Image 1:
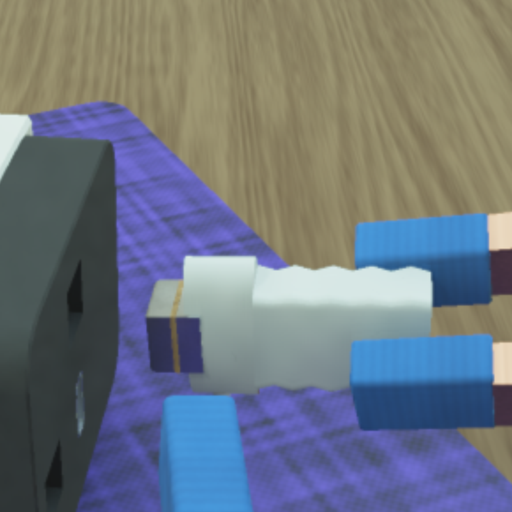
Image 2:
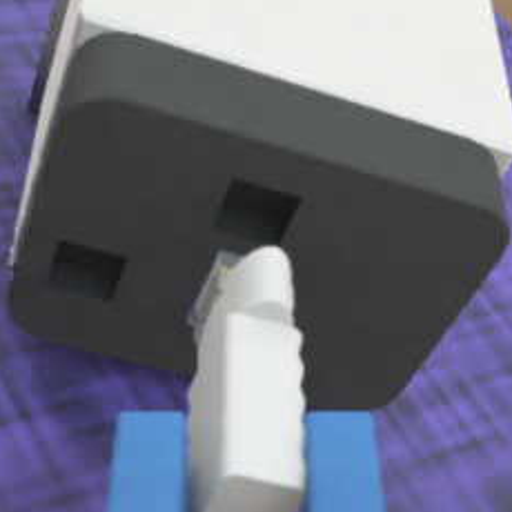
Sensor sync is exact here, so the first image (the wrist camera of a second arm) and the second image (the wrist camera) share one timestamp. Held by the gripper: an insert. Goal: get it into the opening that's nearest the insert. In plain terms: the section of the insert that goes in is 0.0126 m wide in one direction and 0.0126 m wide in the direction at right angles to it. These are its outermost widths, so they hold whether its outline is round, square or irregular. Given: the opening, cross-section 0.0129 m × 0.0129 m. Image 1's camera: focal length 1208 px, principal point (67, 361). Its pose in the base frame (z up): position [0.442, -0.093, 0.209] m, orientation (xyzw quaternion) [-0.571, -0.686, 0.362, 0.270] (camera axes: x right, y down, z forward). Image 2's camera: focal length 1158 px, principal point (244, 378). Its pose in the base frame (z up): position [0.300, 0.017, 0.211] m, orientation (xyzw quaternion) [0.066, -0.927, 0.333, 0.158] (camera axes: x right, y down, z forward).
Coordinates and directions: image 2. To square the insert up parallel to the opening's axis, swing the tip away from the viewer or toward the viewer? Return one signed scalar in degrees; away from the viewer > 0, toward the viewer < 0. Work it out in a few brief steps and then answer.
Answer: If it were straight, the insert would be seen about 46° from end-on
It's seen about 41° from end-on
Its back end leans 46 - 41 = 5° toward the viewer, so its tip points away from the viewer
Answer: -5
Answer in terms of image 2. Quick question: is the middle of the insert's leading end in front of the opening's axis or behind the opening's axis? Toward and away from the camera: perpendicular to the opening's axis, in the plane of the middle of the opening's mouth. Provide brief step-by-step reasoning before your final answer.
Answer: Image 2: tip at (243, 285), opening at (255, 214)
Image 1: tip at (153, 325), opening at (75, 303)
Let g be the gap along the axis, d the offset away from image 2's camera, and s the offset to the right in image 2
s ≈ -1.9 mm
In image 2 it looks 12.0 mm out along the axis: 0.67 g + 0.74 d + 0.01 s = 12.0
In image 1 it looks 15.1 mm out along the axis: 0.98 g + 0.15 d + 0.11 s = 15.1
Solving: g = 15.2 mm, d = 2.4 mm
Answer: behind
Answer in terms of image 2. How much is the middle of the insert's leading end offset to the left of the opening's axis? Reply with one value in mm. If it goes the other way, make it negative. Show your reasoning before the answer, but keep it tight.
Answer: Tip at (243, 285), opening at (255, 214)
Gap along the axis ≈ 15.2 mm
Pushed straight in, it lands at (244, 224)
Its miss has a component of 10.7 px to the left
Scale that way ≈ 5.63 px/mm
Offset = 10.7 / 5.63 = 1.9 mm
Answer: 1.9
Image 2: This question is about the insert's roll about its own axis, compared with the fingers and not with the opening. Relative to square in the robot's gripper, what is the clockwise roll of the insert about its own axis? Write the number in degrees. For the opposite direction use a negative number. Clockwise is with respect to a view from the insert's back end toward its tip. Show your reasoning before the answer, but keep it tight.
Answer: Across its tip, its midline runs from (209, 276) to (276, 294)
Square in the fingers, that would run from (208, 285) to (278, 285)
So it's rolled about 20° clockwise
Answer: 20
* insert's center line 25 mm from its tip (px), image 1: (286, 328)
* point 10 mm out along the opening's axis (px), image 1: (126, 307)
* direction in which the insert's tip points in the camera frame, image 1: [-0.97, -0.03, 0.24]
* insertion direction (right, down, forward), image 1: [-0.98, -0.09, 0.19]
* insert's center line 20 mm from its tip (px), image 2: (243, 369)
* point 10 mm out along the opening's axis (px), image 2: (255, 253)
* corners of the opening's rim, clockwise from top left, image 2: (233, 177), (303, 198), (276, 248), (209, 230)
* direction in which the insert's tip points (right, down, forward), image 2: [0.00, -0.72, 0.70]
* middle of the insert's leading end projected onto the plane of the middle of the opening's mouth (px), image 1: (74, 319)
